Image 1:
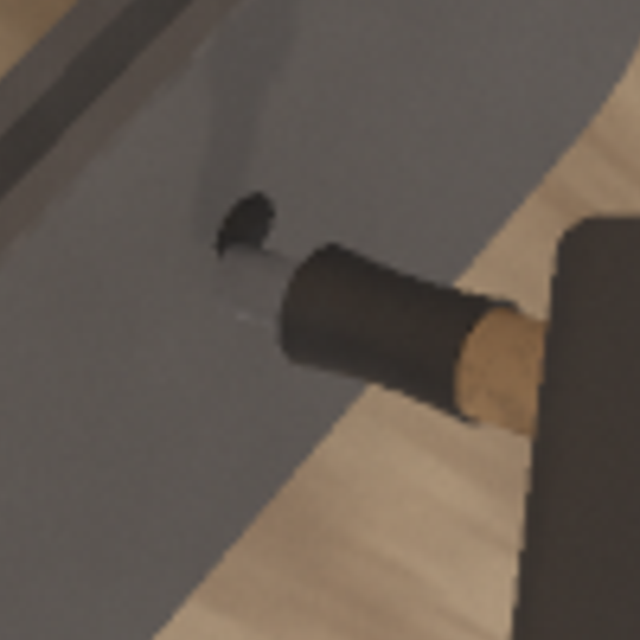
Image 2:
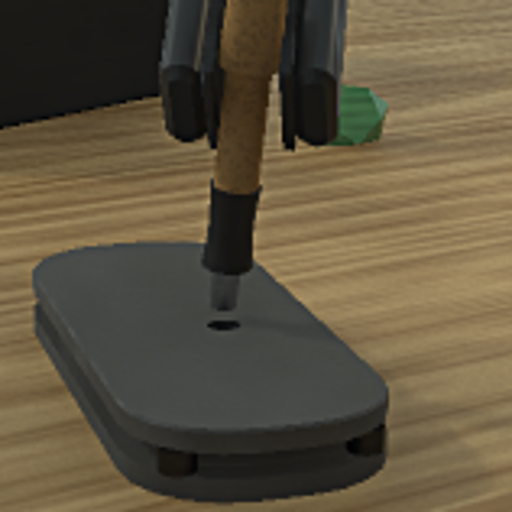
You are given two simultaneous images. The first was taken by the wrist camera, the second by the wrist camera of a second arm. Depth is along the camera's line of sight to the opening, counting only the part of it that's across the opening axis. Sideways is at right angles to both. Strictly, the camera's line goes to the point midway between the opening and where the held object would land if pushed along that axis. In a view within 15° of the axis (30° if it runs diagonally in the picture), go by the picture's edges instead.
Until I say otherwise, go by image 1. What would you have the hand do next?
Tilt the gripped component's tail end 10 degrees toward the bottom of the picture, pivoting on its tip. Shift the gripped component 2.7 mm toward the top of the picture and 1.4 mm further from the camera. Then slide it straight in.
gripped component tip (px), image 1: (232, 275)
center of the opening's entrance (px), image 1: (245, 229)
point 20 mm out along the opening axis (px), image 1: (494, 374)
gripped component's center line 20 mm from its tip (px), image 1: (510, 369)
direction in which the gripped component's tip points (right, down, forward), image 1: [-0.85, -0.19, 0.49]
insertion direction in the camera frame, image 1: [-0.79, -0.34, 0.52]
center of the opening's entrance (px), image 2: (224, 325)
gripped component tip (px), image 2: (222, 305)
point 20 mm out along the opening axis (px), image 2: (224, 188)
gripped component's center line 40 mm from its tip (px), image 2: (252, 38)
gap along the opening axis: 2.0 mm
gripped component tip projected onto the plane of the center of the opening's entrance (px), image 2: (222, 318)
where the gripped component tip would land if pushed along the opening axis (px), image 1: (208, 261)
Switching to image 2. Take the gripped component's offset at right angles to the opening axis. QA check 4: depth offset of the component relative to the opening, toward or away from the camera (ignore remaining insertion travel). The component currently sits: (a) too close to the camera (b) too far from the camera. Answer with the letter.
b
